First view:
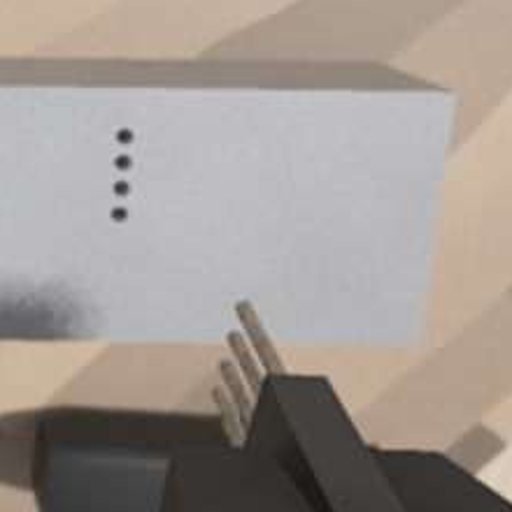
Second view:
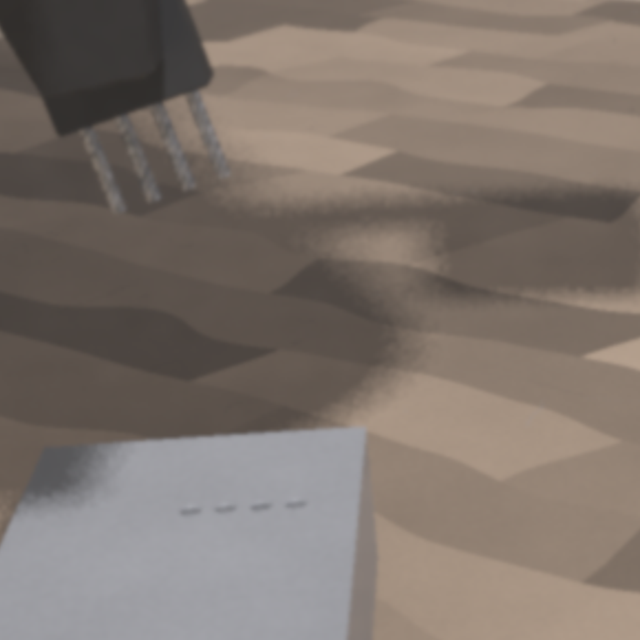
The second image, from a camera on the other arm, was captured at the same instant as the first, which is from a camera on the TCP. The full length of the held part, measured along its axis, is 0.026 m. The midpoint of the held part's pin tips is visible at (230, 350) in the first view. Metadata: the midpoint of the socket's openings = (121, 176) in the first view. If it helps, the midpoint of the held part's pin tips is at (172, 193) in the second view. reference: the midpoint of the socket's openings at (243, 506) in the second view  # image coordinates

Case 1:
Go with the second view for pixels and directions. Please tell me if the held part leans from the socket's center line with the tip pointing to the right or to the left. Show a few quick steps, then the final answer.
Tip at (172, 193)
10 mm back along its center line: (131, 93)
If it were straight, that would be at (159, 88)
The difference has a component of 27.8 px to the left
At about 10.93 px/mm, that's 27.8 / 10.93 = 2.5 mm
Its tail end leans asin(2.5 / 10) = 14° that way, so its tip points to the right
=> Right
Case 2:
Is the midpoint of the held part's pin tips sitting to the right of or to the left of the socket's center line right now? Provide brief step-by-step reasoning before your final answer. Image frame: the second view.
Tip at (172, 193), socket at (243, 506)
Gap along the axis ≈ 32.2 mm
Pushed straight in, it lands at (210, 507)
Its miss has a component of 32.5 px to the left
Scale that way ≈ 10.12 px/mm
Offset = 32.5 / 10.12 = 3.2 mm
=> Left
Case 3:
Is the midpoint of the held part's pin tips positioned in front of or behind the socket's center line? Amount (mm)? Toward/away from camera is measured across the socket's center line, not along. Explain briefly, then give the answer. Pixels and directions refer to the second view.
The second view: tip at (172, 193), socket at (243, 506)
The first view: tip at (230, 350), socket at (121, 176)
Let g be the gap along the axis, d the offset away from the second view's camera, and s the offset to the right in the second view
s ≈ -3.2 mm
In the second view it looks 30.0 mm out along the axis: 0.92 g + 0.39 d = 30.0
In the first view it looks -2.5 mm across the axis (right is positive): -0.84 d + 0.55 s = -2.5
Solving: g = 32.2 mm, d = 0.9 mm
=> Behind, 0.9 mm
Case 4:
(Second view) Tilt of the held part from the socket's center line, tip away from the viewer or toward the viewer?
Toward
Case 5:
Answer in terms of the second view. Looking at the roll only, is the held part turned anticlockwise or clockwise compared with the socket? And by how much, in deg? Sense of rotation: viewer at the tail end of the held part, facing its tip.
0°
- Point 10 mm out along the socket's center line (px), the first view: (149, 209)
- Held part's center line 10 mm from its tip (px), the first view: (279, 455)
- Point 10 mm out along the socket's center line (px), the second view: (232, 413)
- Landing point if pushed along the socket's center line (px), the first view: (116, 200)
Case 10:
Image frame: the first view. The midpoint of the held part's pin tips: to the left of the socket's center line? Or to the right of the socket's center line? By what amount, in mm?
Left, 0.5 mm
